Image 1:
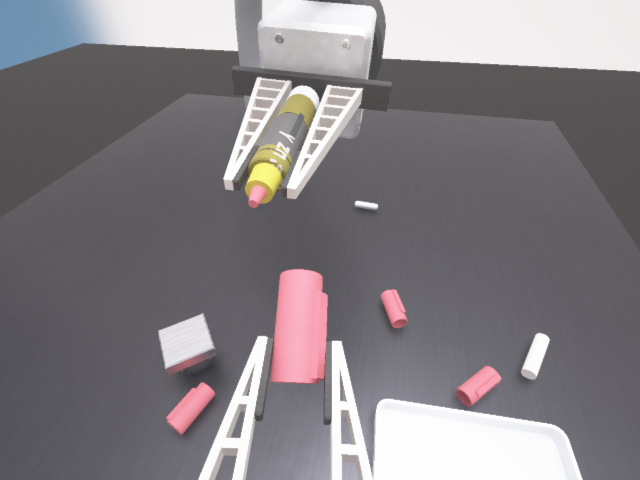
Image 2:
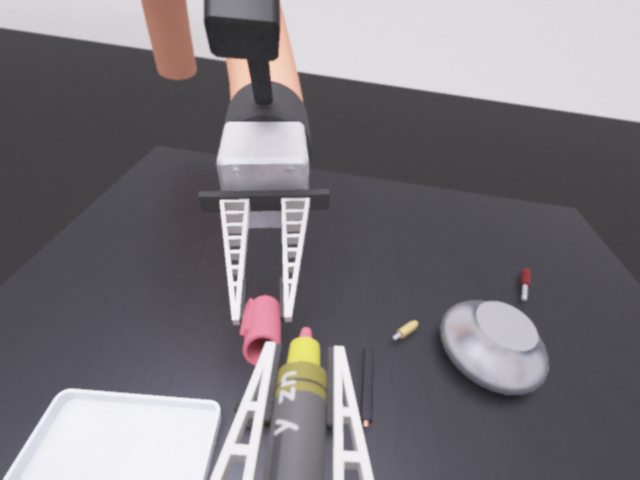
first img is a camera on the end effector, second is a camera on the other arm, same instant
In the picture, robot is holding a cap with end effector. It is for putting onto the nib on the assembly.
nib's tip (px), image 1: x=253, y=203
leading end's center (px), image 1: x=301, y=276
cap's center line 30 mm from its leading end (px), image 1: x=295, y=362
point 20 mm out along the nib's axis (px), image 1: x=232, y=245
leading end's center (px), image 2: x=262, y=350
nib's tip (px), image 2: x=306, y=330
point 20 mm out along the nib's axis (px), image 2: x=309, y=289
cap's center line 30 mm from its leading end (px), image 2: x=264, y=315
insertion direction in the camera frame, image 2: [-0.04, 0.61, -0.79]
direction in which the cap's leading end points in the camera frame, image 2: [0.12, 0.28, -0.95]
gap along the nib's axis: 7.5 mm
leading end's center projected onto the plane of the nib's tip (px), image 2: x=258, y=366
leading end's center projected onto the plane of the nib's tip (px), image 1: x=305, y=261
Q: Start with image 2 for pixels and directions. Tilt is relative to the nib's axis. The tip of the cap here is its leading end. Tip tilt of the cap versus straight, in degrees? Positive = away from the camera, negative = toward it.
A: -22°
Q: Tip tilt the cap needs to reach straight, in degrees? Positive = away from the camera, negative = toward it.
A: +22°
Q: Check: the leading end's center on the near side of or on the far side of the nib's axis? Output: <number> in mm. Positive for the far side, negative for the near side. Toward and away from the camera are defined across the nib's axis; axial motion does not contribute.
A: 26.5
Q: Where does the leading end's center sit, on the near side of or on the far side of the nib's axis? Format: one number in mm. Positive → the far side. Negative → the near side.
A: 26.5
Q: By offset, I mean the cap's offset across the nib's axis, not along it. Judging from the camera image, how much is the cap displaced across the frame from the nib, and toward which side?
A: 15.6 mm toward the left
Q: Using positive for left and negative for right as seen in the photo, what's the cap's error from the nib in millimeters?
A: +15.6 mm
